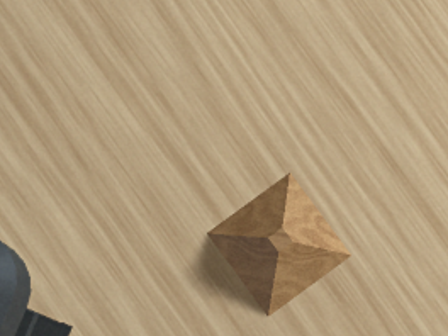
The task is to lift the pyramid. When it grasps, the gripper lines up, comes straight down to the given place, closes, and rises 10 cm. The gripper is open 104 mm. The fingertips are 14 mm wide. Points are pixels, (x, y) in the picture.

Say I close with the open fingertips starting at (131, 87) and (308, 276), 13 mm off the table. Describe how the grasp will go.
It slips out of the fingers as they lift.
